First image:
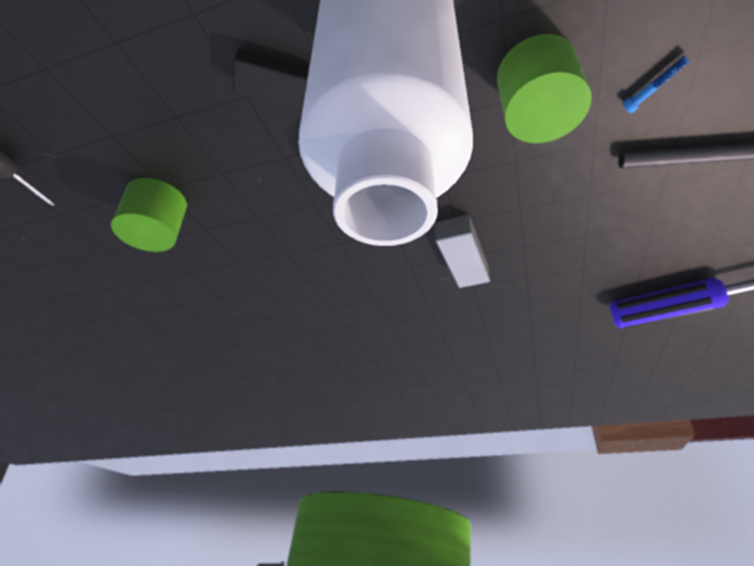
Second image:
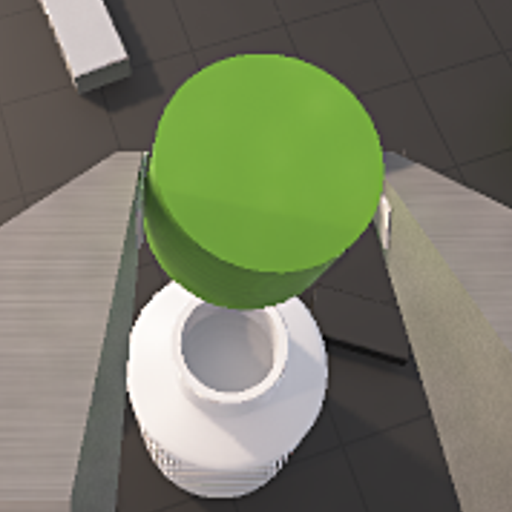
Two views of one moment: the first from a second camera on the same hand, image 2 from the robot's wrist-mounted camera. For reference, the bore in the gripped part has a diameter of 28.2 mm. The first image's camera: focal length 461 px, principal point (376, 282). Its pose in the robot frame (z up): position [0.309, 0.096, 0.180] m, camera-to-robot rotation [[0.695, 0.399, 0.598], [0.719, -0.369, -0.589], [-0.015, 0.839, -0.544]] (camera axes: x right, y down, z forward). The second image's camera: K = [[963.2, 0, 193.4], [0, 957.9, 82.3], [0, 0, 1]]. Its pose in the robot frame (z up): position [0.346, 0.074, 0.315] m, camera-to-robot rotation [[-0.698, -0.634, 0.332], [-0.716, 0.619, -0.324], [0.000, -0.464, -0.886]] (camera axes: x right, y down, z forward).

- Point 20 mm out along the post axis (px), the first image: (384, 280)
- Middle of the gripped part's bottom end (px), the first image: (383, 513)
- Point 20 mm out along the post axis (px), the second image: (233, 320)

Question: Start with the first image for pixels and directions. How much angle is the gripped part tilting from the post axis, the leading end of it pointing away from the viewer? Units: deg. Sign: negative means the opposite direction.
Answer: 3.4
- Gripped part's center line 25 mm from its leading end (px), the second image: (269, 159)
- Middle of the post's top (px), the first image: (384, 214)

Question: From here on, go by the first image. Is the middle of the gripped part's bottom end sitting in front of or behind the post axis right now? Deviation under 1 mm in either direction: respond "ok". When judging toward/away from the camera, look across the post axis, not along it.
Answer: Behind

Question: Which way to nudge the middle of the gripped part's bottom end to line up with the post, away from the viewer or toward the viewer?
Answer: Toward
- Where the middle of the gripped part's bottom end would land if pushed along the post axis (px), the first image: (385, 229)
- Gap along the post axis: 68.0 mm
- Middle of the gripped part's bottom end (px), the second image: (241, 211)
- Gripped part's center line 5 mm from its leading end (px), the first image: (380, 543)
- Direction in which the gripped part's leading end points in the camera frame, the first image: [0.12, -0.80, 0.59]
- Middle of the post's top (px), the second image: (229, 342)
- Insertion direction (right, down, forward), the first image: [0.01, -0.84, 0.54]

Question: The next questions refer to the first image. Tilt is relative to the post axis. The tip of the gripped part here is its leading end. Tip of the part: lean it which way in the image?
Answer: Left
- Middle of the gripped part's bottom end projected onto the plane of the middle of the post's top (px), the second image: (228, 316)
